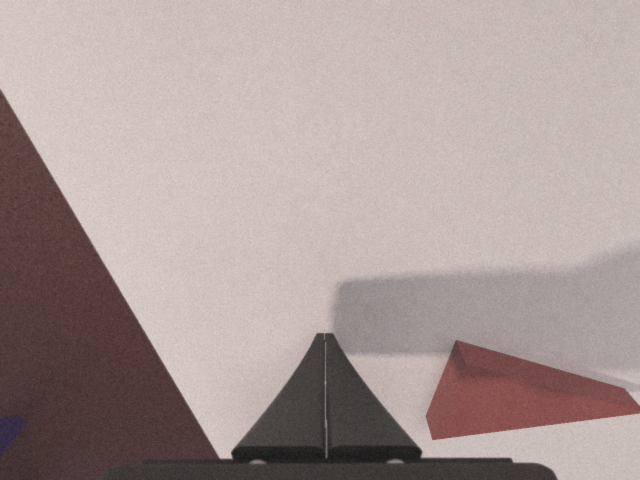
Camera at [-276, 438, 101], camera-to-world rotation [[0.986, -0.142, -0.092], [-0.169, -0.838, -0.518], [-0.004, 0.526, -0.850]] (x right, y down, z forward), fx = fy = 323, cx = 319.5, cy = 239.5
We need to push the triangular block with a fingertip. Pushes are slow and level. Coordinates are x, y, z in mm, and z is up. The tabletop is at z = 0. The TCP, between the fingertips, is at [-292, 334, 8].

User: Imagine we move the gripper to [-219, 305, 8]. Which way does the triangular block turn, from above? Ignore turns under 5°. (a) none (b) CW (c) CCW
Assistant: b

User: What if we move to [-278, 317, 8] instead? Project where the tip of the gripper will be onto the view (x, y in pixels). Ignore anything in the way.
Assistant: [362, 361]

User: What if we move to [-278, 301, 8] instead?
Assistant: [366, 382]
